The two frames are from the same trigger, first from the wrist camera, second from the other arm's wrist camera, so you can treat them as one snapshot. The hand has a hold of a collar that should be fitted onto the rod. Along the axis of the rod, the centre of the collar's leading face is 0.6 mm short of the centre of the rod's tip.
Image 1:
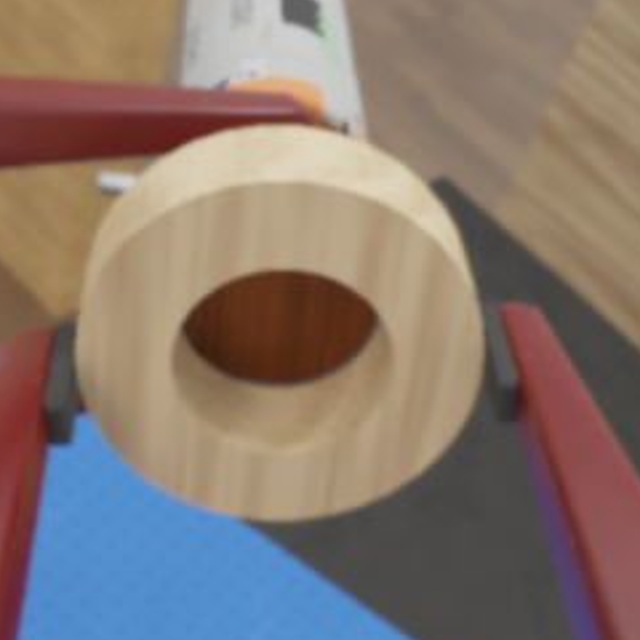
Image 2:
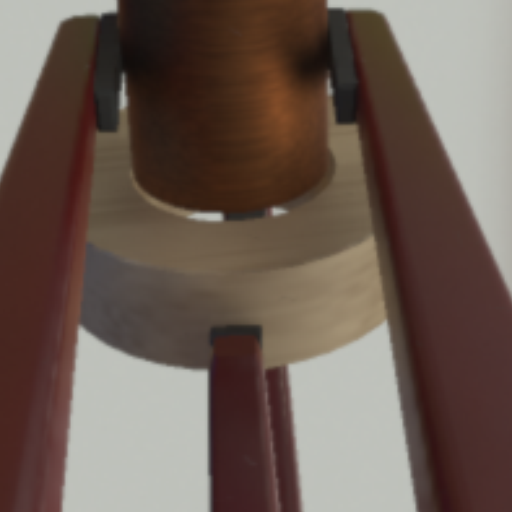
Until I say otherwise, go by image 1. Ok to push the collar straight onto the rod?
Yes. It's lined up and straight, so push it straight on.
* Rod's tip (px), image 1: (280, 302)
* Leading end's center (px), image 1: (280, 303)
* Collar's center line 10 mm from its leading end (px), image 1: (282, 350)
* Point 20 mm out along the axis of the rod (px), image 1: (285, 402)
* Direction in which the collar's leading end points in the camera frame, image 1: [-0.10, -0.61, 0.78]
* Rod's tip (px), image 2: (231, 162)
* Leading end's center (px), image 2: (234, 166)
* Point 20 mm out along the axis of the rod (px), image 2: (238, 298)
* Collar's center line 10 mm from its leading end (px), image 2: (238, 236)
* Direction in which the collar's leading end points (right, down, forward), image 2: [0.00, -0.87, -0.49]
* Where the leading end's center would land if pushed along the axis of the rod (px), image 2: (234, 162)
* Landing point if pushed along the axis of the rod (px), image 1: (279, 300)
